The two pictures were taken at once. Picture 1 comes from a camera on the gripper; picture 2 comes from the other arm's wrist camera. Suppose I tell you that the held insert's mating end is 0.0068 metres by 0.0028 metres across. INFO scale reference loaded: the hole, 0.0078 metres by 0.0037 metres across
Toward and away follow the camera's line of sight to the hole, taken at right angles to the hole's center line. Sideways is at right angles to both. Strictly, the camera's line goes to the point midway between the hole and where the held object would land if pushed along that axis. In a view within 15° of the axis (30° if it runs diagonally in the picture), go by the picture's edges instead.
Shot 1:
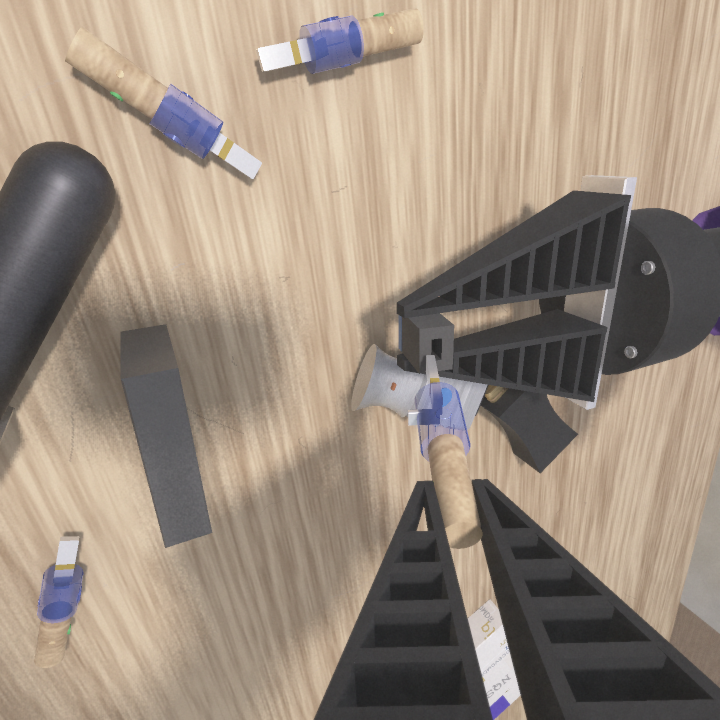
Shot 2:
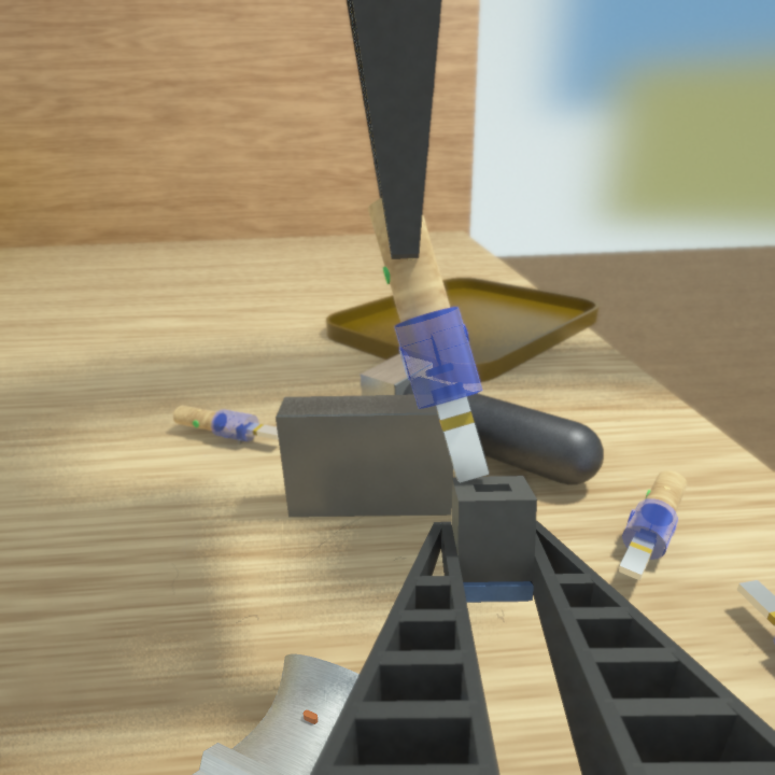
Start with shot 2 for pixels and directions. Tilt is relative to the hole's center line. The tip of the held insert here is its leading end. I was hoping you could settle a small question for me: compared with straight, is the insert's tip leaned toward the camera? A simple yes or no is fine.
Yes
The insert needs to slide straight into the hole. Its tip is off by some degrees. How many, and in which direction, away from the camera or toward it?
11 degrees, toward the camera.
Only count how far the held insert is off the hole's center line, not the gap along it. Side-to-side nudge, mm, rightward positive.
4.2 mm
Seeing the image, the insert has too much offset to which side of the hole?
The left
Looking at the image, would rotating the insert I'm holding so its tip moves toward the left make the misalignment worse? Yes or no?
No
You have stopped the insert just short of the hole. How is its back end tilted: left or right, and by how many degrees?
Left, 17°
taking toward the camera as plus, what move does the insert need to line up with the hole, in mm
+2.0 mm
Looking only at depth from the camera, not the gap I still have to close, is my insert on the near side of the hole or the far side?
It's on the far side.
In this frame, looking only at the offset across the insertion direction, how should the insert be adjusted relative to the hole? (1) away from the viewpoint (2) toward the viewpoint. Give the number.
2
